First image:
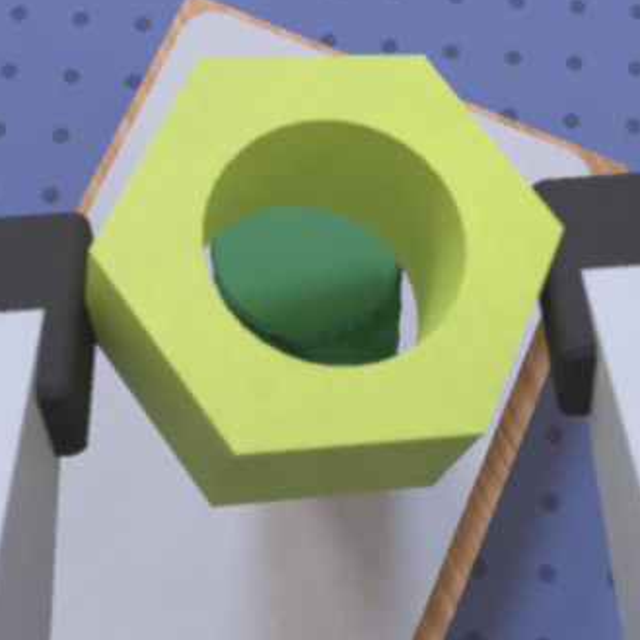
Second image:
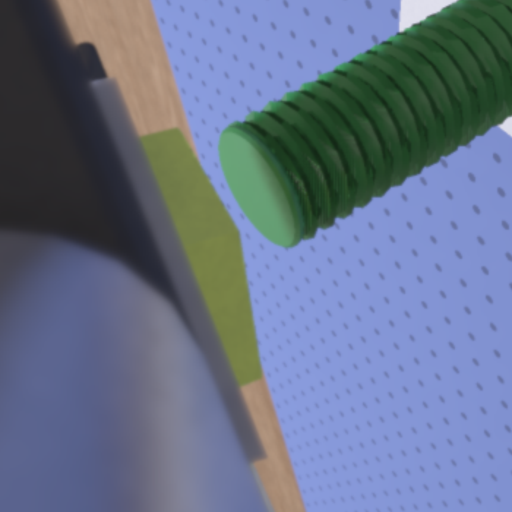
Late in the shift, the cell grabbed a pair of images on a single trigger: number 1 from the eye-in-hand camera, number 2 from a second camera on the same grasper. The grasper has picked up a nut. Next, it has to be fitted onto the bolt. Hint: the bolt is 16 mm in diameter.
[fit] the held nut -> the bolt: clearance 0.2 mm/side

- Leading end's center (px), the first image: (302, 314)
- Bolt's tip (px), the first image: (306, 241)
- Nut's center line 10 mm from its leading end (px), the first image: (326, 260)
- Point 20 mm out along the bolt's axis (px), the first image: (293, 160)
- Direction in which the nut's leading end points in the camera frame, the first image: [-0.23, 0.43, 0.87]
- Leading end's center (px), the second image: (203, 265)
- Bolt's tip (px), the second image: (255, 190)
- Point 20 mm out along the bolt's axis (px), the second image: (102, 277)
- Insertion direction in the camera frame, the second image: [0.84, -0.47, 0.27]
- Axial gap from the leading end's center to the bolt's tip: 11.8 mm
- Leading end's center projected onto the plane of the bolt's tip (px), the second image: (296, 210)
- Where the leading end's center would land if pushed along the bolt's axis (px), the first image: (309, 348)
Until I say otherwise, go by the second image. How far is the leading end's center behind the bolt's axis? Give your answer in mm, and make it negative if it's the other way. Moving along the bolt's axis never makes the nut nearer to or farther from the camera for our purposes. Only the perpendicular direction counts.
-7.5
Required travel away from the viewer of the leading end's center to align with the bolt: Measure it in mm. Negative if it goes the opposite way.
7.5
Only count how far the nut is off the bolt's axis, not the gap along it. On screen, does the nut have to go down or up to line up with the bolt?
Up
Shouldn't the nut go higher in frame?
Yes
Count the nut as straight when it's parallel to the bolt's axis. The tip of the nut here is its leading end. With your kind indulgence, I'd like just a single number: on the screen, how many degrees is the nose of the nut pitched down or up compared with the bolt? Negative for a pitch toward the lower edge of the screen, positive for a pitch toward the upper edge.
-13.8°
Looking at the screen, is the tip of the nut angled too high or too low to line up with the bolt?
Too low
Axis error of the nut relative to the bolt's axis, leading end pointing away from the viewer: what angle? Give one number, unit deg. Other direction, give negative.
-0.4
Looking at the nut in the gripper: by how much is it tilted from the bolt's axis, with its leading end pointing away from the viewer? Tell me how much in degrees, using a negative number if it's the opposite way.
-0.4
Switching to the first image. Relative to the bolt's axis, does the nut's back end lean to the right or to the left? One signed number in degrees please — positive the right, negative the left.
11.4
